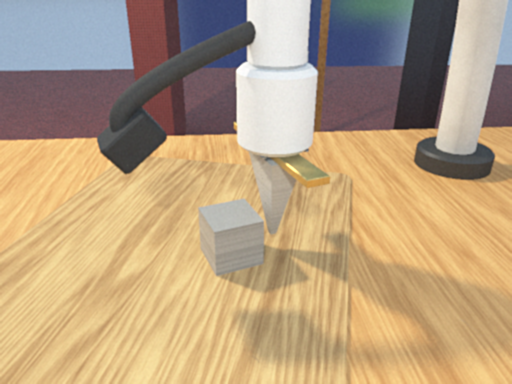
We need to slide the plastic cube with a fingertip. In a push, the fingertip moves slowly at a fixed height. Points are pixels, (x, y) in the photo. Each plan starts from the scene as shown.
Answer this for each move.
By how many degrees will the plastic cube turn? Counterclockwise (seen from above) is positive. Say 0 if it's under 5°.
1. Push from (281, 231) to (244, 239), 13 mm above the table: 0
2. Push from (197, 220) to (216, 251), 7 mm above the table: 28
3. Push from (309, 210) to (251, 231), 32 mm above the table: -20
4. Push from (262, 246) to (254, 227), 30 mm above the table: 19
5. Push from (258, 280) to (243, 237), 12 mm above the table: 27
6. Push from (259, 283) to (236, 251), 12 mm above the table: 0
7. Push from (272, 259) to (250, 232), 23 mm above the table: 25
